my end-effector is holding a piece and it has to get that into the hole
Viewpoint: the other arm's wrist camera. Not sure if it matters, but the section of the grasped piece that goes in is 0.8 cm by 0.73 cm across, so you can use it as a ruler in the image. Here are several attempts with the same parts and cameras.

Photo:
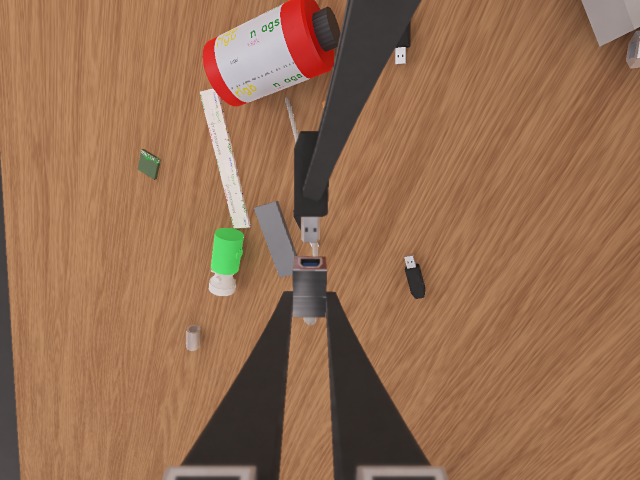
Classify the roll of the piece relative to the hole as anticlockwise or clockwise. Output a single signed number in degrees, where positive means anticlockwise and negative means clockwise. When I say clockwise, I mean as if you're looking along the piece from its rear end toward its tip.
0

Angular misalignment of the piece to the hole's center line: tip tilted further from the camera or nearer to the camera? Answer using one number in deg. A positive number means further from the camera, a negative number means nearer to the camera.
0

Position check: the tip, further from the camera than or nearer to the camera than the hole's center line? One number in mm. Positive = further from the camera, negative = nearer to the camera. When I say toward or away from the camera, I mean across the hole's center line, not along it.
0.0

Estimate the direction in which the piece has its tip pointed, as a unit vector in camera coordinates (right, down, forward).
[-0.03, 0.92, 0.38]

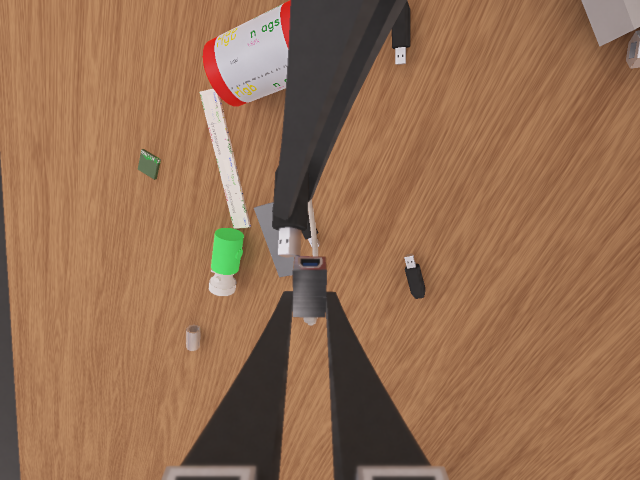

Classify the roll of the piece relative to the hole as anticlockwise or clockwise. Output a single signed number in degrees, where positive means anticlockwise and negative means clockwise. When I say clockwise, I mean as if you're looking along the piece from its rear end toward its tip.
-34

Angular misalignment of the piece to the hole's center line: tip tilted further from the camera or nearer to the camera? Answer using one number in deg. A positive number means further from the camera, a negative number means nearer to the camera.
-34

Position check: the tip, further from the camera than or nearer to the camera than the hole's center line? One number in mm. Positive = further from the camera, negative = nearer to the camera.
0.8

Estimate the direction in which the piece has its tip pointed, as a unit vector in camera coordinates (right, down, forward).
[-0.03, 0.98, -0.20]

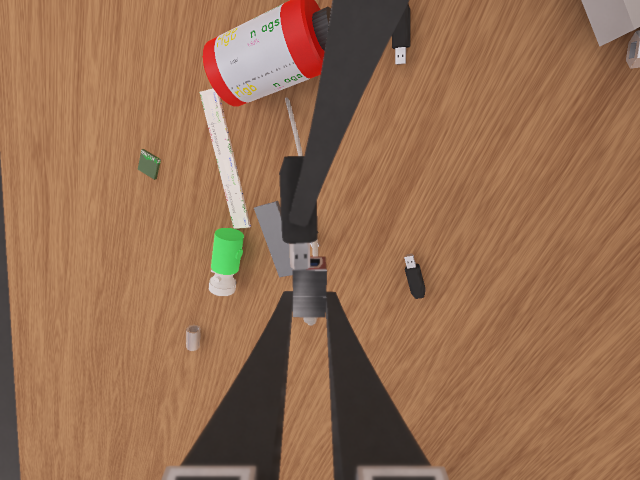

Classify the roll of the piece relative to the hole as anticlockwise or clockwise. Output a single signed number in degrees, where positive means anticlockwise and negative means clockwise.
8

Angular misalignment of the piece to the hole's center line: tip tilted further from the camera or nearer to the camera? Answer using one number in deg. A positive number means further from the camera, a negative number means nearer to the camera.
-4

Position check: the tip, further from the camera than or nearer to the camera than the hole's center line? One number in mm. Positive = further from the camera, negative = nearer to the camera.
-9.5

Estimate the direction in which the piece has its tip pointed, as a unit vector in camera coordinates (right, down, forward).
[0.01, 0.95, 0.32]

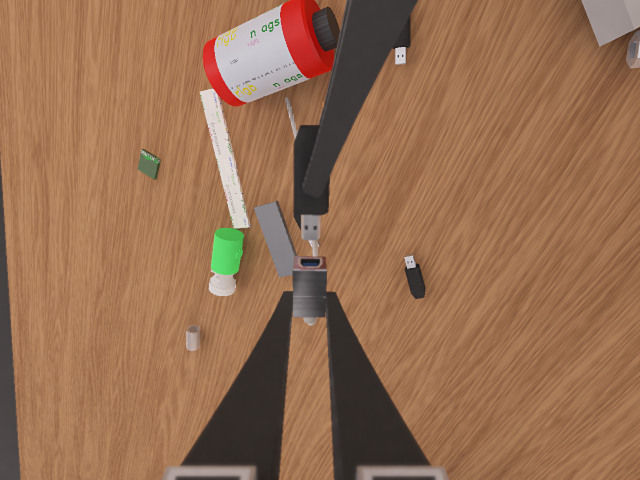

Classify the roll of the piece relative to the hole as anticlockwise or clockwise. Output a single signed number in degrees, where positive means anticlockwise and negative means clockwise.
0

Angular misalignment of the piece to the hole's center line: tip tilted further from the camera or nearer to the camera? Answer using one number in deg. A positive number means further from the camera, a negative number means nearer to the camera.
3

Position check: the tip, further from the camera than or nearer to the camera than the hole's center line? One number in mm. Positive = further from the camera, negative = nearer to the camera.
-4.0

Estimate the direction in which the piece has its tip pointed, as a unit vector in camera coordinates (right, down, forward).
[-0.03, 0.90, 0.43]

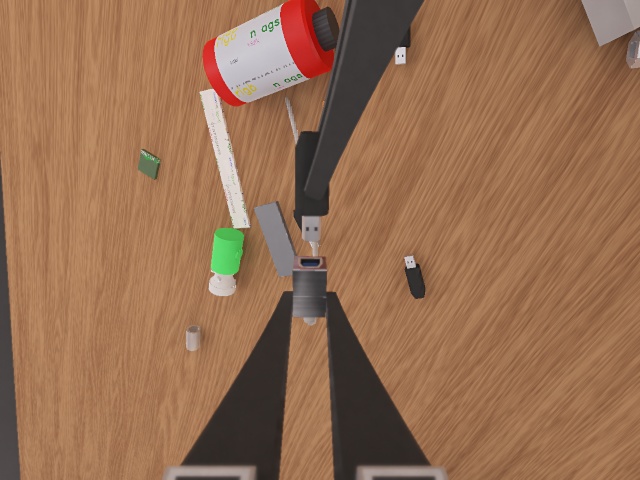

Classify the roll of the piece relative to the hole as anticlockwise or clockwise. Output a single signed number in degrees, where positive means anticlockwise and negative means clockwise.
2

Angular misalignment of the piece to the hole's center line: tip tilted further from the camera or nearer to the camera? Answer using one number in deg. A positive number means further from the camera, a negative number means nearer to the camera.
0

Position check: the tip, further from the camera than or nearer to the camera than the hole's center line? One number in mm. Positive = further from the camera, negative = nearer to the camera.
1.7

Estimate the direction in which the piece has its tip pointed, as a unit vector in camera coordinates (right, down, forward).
[-0.03, 0.92, 0.38]

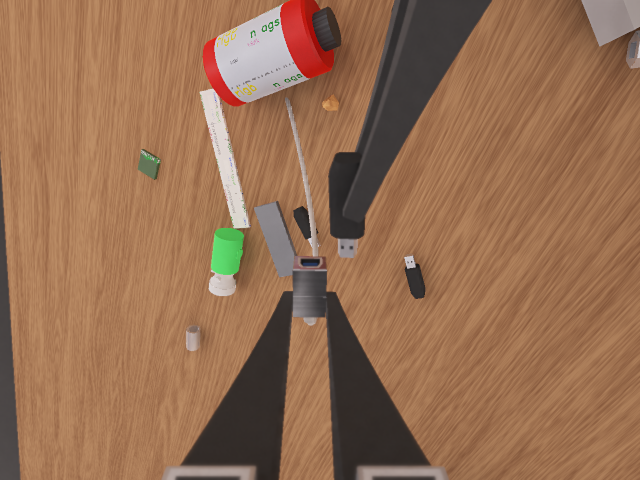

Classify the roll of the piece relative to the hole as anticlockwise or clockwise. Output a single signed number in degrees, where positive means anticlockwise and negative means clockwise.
-8

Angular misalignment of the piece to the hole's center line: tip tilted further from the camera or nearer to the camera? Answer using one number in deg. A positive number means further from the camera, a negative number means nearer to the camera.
17

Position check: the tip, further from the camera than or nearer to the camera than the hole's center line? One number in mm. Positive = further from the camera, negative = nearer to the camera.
-2.0

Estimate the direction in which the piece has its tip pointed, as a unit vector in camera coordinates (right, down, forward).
[0.04, 0.77, 0.63]

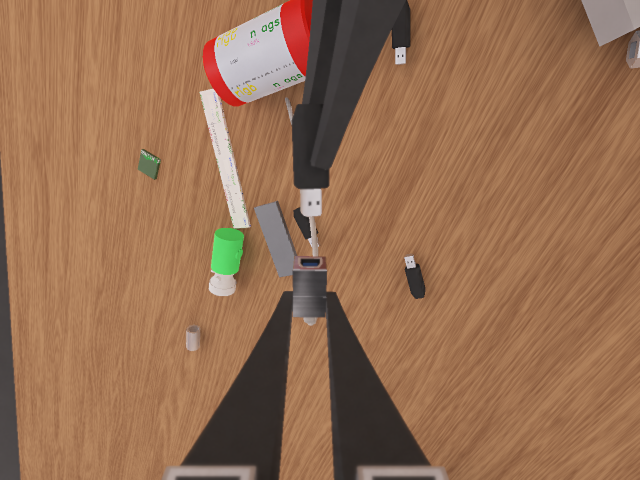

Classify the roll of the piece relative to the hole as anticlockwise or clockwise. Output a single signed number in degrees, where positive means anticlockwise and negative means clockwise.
15

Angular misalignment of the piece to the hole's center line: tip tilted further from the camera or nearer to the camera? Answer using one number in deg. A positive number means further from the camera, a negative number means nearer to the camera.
-3

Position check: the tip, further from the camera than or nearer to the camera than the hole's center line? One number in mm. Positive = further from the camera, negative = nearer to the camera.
3.6

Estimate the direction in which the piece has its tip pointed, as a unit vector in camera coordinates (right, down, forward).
[0.01, 0.94, 0.33]

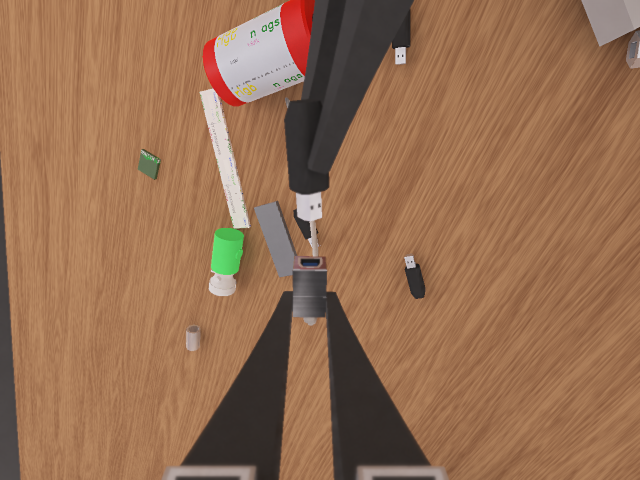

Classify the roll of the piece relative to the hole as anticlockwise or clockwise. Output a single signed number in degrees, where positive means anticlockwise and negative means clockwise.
36

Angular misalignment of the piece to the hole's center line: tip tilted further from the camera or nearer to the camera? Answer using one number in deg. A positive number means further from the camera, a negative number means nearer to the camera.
4

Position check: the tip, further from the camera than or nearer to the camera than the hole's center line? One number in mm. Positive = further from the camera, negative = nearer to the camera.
-5.1

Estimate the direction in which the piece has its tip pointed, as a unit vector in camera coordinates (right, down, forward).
[0.04, 0.89, 0.45]
